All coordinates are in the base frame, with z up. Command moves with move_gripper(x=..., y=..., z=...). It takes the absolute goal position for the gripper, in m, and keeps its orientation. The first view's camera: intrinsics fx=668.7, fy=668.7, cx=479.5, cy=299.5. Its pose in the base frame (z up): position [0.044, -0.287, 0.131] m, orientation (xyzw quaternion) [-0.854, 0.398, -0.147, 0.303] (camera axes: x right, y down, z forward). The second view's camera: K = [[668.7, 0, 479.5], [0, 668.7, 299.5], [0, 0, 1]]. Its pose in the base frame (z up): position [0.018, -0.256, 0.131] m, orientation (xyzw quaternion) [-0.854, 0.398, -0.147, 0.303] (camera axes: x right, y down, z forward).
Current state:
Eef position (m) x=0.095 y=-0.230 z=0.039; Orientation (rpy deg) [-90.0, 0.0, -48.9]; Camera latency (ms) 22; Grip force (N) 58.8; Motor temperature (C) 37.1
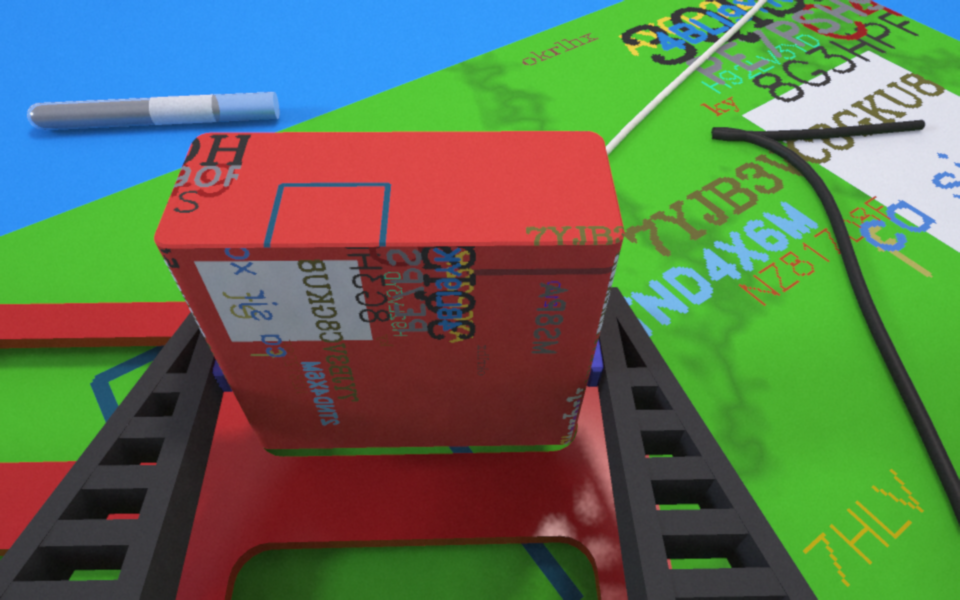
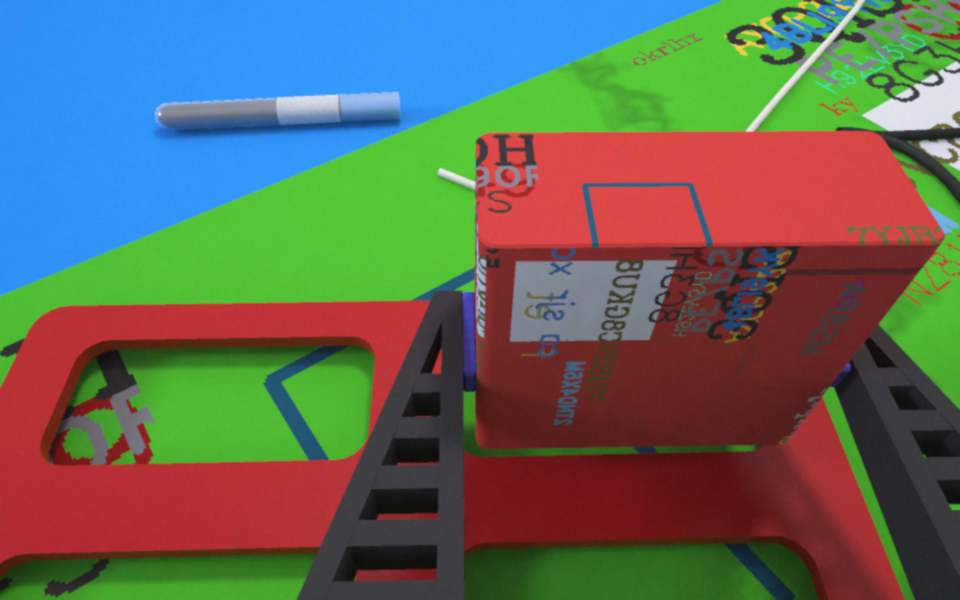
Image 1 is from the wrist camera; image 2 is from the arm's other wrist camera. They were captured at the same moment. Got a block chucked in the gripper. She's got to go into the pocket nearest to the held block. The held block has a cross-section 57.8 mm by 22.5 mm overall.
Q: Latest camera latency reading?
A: 22 ms
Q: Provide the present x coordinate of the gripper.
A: 0.095
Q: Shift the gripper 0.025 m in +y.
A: move_gripper(x=0.095, y=-0.205, z=0.039)
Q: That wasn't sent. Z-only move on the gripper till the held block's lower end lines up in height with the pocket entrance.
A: move_gripper(x=0.095, y=-0.230, z=0.027)
